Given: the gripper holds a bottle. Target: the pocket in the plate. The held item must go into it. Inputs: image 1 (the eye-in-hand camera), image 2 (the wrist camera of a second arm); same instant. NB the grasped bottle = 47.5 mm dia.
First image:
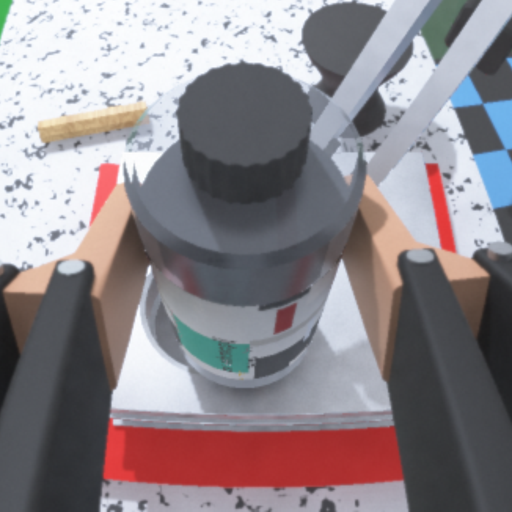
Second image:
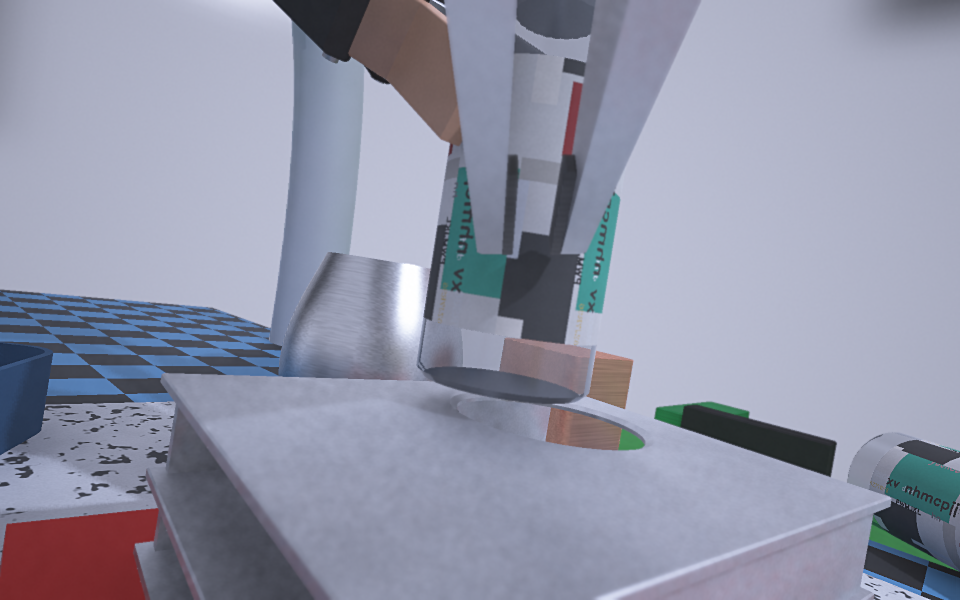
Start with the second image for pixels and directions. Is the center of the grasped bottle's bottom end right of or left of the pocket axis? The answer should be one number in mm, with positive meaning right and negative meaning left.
-14.6

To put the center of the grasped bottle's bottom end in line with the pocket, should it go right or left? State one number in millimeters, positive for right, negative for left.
14.6

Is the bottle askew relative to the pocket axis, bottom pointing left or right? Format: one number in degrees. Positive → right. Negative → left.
1

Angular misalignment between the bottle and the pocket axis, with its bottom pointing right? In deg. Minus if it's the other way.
1

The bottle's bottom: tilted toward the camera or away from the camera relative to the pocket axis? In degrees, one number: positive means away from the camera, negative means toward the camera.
1

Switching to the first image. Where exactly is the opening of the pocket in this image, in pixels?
(215, 302)

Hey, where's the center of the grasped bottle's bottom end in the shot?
(244, 322)

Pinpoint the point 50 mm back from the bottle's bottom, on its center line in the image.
(244, 262)

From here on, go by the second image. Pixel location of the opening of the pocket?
(549, 416)

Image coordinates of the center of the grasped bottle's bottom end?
(501, 383)

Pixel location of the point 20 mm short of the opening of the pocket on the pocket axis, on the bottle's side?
(562, 344)

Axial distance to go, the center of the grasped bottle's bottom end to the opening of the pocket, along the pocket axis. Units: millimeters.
6.7 mm

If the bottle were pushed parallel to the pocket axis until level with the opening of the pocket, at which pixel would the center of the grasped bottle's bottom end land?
(497, 407)

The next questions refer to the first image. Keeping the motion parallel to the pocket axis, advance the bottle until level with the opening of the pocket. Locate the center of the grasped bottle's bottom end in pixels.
(244, 328)

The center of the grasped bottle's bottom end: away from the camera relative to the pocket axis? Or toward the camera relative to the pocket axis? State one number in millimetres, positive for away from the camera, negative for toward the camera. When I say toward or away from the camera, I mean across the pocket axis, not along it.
-11.2
